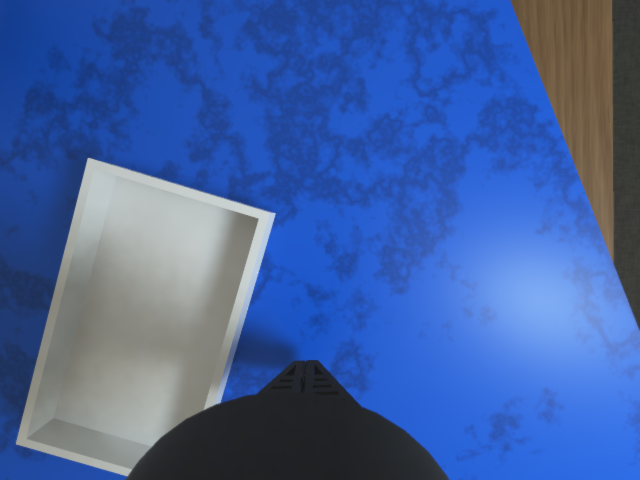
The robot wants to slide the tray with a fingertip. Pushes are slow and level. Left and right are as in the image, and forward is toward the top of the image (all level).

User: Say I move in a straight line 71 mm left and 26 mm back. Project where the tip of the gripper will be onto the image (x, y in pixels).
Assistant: (163, 422)

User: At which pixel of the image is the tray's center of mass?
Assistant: (154, 322)

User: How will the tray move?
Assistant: It slides, and turns clockwise by about 20° (seen from above).

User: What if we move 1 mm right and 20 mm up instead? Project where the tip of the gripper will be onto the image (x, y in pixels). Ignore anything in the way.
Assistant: (307, 393)

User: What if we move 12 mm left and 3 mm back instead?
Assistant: (282, 378)

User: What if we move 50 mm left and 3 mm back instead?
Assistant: (204, 377)
